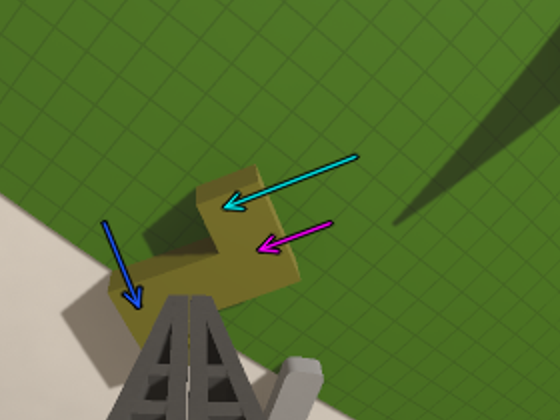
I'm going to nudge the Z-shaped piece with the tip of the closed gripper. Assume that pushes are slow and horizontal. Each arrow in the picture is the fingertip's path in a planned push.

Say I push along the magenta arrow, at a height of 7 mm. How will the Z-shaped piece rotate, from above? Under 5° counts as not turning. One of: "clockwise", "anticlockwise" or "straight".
straight
